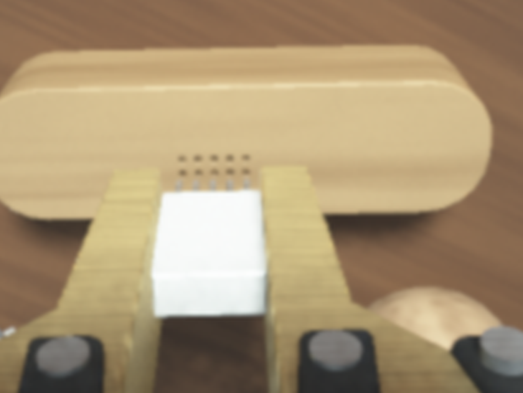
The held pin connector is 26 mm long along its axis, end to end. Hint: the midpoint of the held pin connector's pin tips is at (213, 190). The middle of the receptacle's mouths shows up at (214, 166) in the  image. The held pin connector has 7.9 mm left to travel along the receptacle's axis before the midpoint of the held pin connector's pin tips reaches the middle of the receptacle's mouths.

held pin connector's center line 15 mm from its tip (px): (211, 245)
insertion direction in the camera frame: [-0.01, -0.36, 0.93]
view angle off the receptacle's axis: 28°
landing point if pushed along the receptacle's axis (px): (214, 165)
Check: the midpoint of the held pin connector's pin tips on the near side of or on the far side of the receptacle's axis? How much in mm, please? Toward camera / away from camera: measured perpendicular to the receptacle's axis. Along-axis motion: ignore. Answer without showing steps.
0.1 mm to the near side
